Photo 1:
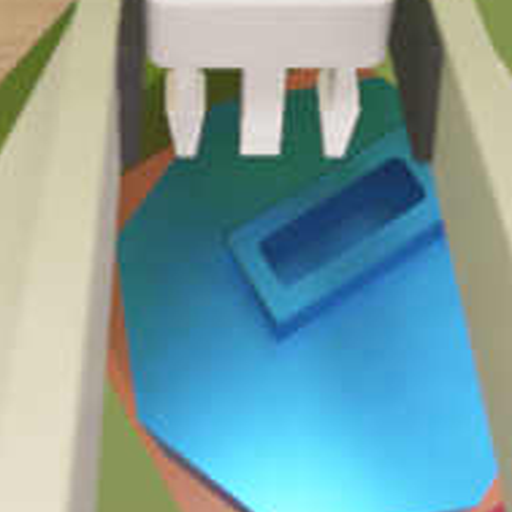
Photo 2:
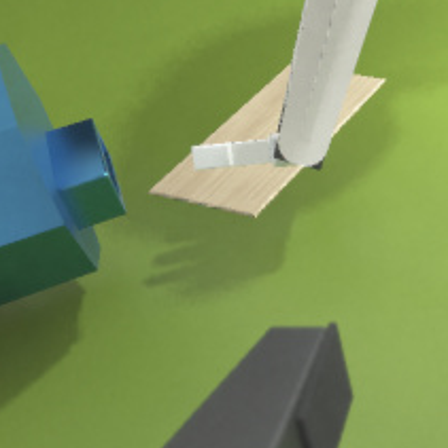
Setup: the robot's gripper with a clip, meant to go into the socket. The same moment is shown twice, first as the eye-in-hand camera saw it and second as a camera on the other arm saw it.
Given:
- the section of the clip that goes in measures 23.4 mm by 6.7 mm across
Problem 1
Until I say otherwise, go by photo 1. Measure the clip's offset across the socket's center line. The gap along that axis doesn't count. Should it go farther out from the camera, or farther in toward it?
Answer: Farther in toward the camera, 5 mm.
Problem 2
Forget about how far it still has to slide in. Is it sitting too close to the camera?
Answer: No
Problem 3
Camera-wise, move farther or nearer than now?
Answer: Nearer
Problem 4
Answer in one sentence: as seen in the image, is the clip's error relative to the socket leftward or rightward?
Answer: Its error is leftward.
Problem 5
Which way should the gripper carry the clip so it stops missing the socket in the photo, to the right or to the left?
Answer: It should carry it to the right.
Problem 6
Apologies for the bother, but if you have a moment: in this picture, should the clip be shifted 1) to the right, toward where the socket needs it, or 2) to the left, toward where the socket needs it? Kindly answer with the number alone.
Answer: 1
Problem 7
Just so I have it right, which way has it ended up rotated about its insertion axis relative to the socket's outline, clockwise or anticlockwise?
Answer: Clockwise
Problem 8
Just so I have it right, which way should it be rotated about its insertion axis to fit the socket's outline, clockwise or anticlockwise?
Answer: Anticlockwise
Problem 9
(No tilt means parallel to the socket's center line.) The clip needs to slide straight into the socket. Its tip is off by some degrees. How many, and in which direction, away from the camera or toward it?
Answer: 13.7 degrees, toward the camera.
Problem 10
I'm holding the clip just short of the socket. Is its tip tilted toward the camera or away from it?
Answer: Toward the camera.
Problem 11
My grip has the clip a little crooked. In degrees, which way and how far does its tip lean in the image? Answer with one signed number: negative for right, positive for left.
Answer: 2.3°
